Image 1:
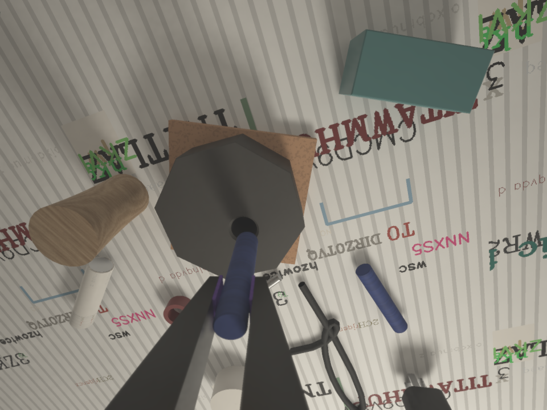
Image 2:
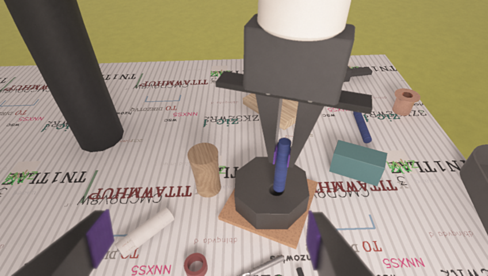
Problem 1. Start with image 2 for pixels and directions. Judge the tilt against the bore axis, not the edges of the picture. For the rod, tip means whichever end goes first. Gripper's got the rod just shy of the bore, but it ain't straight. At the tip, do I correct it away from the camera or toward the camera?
Away
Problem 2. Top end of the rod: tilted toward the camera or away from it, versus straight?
Away
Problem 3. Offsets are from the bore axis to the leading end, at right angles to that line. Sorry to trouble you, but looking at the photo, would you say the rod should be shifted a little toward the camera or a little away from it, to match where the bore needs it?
away
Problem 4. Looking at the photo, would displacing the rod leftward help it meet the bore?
Yes
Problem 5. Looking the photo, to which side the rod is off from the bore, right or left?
Right
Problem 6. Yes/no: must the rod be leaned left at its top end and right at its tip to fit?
yes
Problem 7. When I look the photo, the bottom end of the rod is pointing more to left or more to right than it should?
left
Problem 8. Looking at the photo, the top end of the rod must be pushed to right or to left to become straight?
left
